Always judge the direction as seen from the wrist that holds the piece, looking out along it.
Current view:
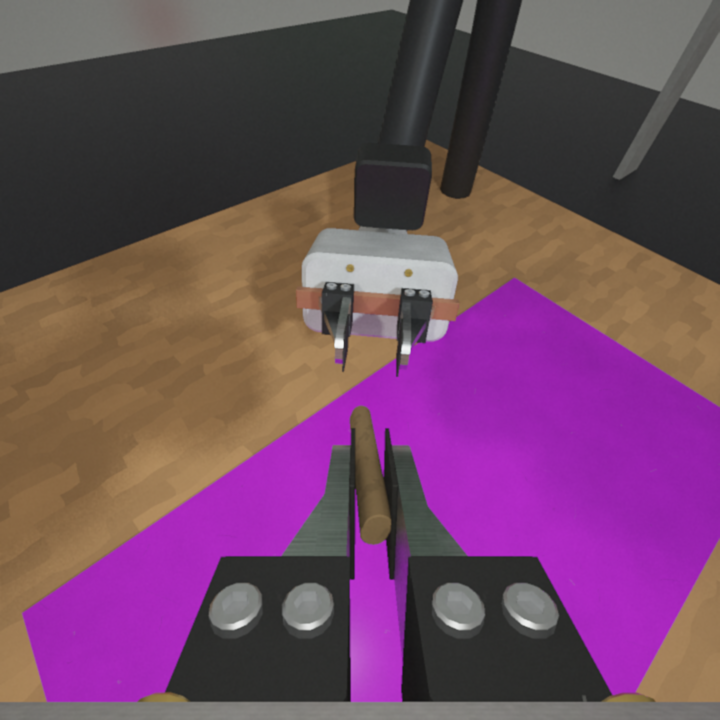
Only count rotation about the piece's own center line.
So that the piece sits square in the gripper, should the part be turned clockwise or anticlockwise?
anticlockwise
